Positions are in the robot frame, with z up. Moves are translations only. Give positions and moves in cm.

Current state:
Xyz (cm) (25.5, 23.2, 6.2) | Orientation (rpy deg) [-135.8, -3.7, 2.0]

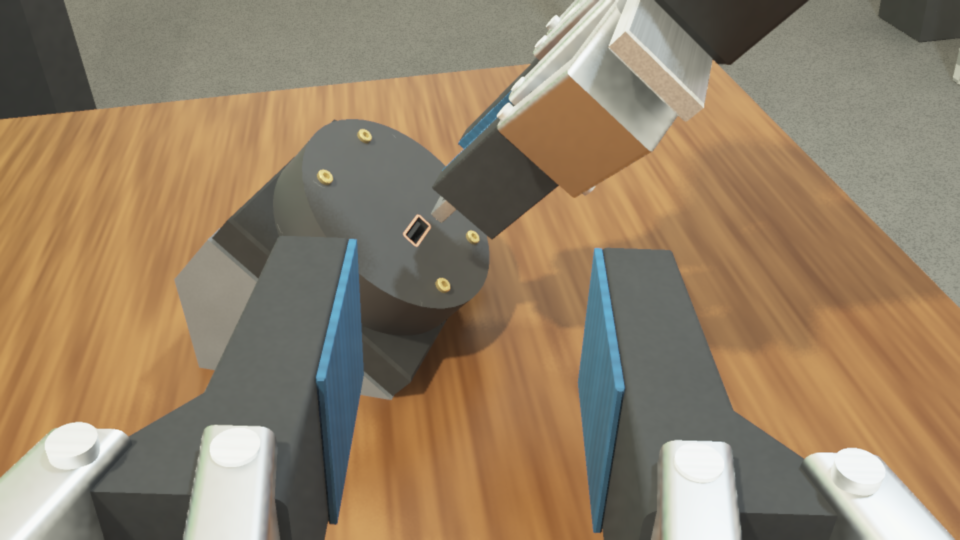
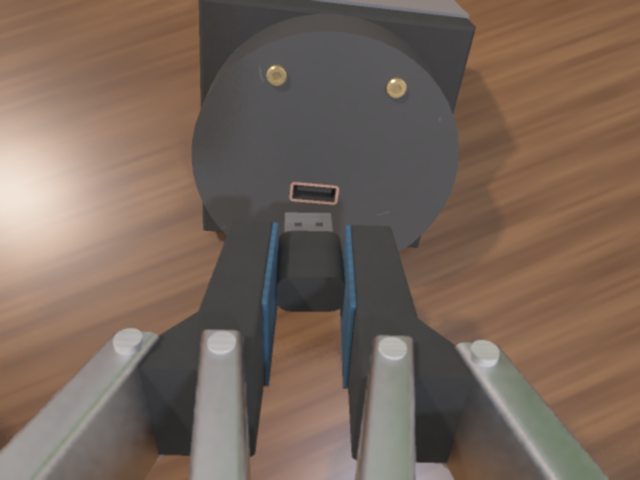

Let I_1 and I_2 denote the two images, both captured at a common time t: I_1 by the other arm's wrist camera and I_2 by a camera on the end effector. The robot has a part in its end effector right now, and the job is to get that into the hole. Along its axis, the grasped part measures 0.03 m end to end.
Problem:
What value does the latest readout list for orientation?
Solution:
[-135.8, -3.7, 2.0]
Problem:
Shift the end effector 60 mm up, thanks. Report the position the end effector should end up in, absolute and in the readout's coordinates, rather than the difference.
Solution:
(25.5, 23.2, 12.2)
